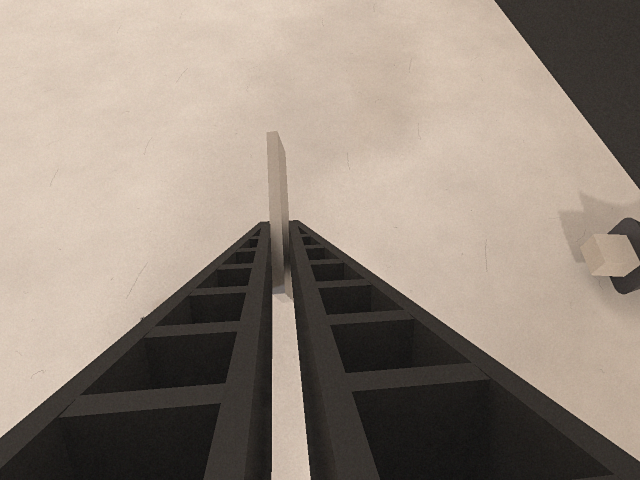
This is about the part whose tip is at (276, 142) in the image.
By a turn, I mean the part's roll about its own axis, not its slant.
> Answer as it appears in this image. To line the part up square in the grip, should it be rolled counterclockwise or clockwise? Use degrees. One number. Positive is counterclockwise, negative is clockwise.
-12
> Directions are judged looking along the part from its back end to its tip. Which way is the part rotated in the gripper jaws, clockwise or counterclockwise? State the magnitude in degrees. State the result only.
counterclockwise, 12 deg
